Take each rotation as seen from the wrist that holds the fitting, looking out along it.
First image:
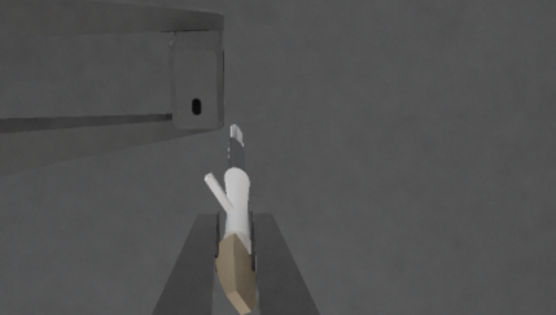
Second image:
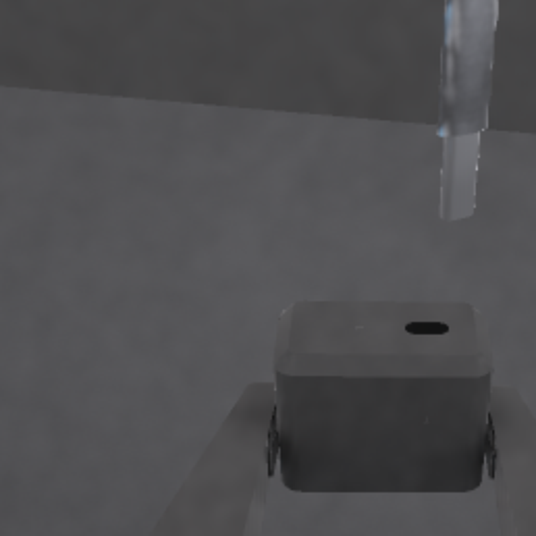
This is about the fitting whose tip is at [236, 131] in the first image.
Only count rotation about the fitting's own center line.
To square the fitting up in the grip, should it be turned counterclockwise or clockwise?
clockwise
